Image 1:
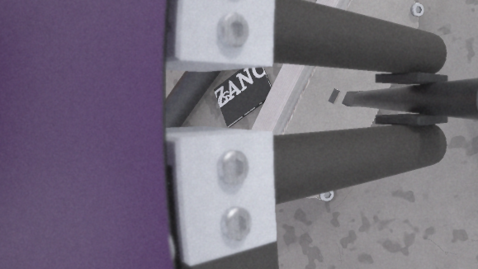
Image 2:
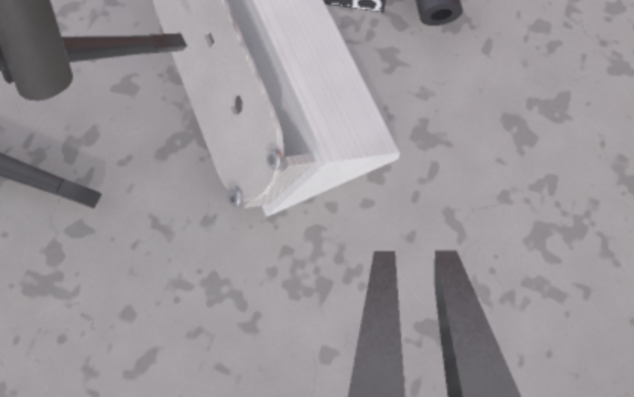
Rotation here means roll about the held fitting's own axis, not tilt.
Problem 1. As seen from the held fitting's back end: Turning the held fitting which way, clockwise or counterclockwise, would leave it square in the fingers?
Counterclockwise

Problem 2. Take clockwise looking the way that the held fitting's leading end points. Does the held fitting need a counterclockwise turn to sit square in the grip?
Yes

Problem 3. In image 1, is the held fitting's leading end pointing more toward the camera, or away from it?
Away

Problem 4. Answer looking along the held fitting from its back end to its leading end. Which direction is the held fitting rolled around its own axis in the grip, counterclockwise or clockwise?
Clockwise
